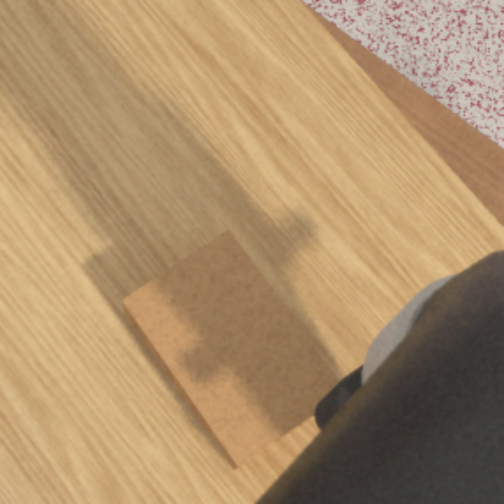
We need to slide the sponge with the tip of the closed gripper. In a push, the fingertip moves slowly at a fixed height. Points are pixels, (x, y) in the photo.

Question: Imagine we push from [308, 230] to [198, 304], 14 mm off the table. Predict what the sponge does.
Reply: It slides, and turns counterclockwise by about 35° (seen from above).
